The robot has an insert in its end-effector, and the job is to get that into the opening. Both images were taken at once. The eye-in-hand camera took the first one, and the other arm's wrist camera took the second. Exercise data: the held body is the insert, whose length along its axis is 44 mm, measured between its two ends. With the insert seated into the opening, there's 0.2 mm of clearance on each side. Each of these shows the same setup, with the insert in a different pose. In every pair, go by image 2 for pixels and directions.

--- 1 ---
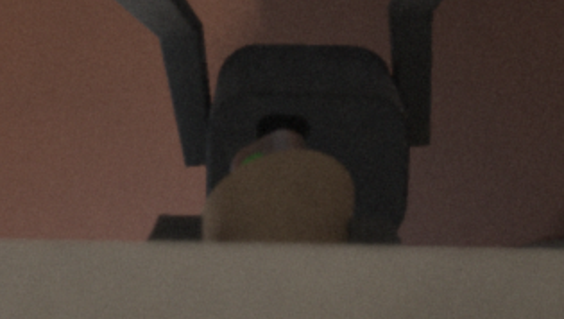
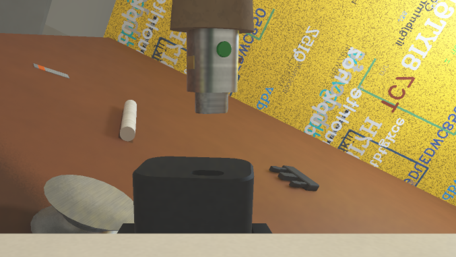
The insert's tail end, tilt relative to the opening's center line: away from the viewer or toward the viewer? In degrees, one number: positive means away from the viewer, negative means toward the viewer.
1
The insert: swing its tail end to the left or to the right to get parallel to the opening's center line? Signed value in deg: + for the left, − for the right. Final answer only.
0
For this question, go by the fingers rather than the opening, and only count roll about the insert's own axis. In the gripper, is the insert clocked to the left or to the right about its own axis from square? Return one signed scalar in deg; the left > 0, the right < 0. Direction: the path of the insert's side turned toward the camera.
-32
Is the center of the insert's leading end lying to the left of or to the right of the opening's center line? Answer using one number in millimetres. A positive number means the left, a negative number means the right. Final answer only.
-0.8
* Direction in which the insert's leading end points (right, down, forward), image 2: [-0.01, 0.97, 0.26]

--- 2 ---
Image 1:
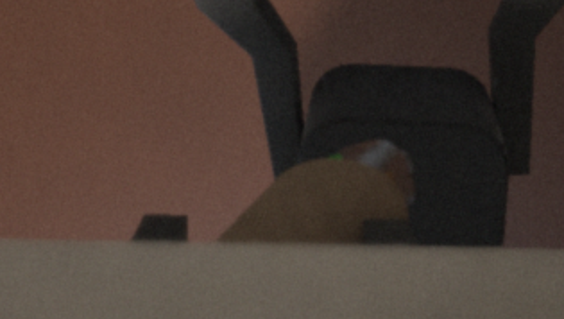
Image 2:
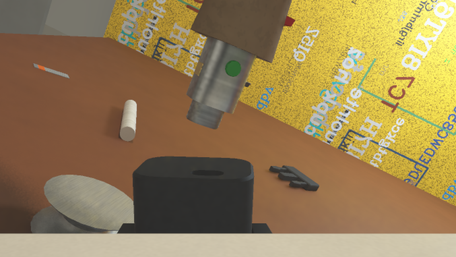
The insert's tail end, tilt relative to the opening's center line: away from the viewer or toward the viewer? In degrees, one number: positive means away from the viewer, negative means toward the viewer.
-1
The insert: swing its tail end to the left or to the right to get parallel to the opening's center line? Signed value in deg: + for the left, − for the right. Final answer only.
21
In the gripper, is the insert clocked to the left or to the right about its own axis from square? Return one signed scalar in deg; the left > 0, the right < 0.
-24
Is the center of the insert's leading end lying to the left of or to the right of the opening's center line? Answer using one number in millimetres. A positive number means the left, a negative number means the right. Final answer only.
1.6
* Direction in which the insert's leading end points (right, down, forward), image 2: [-0.36, 0.89, 0.28]
